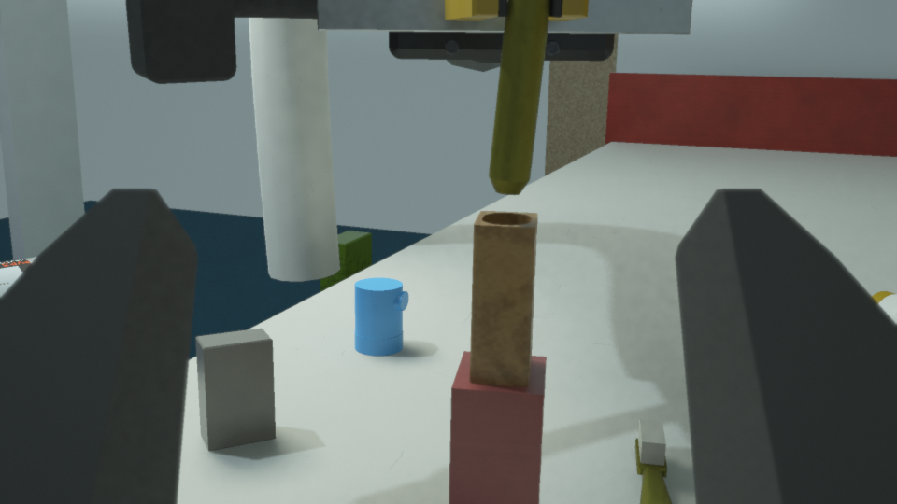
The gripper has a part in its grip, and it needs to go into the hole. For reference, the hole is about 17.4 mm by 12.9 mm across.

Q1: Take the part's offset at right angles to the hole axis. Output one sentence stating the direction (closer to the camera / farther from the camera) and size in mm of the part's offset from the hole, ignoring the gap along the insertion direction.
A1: The part is 2.8 mm closer to the camera.
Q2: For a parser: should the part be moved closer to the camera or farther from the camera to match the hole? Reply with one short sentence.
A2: It should be moved farther from the camera.
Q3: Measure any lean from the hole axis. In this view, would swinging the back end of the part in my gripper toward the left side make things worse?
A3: No
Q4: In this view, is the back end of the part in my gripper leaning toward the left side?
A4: No
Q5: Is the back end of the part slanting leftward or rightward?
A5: It slants rightward.
